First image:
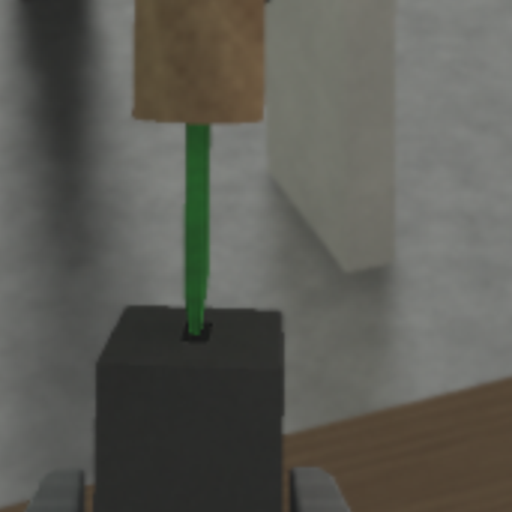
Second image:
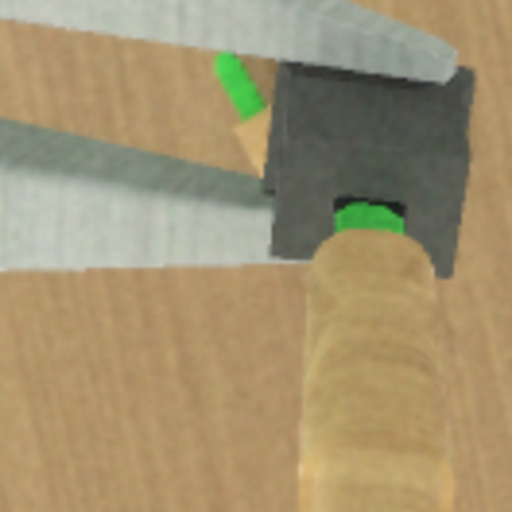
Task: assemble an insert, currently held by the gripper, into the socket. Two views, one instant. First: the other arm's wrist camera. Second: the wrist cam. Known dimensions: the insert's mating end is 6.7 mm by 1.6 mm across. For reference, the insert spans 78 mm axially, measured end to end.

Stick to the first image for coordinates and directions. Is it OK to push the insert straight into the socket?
Yes. It's lined up and straight, so slide it straight in.
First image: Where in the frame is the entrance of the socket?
[197, 331]
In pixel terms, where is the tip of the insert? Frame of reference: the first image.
[196, 329]
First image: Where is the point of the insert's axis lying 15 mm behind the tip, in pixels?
[198, 131]
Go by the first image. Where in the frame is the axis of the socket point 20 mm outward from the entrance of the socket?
[200, 68]
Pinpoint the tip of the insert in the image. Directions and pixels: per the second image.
[369, 208]
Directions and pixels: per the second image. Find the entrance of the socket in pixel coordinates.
[369, 208]
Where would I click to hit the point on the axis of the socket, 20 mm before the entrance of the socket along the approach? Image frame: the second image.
[372, 302]
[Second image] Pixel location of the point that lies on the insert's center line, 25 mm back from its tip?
[372, 329]
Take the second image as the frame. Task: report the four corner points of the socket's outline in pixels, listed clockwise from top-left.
[335, 194], [407, 203], [404, 222], [332, 214]
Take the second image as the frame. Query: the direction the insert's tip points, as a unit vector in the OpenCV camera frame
[0.00, -0.22, 0.97]
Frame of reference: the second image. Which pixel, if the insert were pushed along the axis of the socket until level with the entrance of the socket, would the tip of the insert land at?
[369, 207]
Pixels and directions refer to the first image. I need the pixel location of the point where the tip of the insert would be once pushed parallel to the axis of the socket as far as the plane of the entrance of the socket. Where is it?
[195, 331]
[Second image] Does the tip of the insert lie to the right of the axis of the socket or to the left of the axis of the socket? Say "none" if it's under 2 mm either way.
none
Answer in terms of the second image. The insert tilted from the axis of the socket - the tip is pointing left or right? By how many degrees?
0 deg
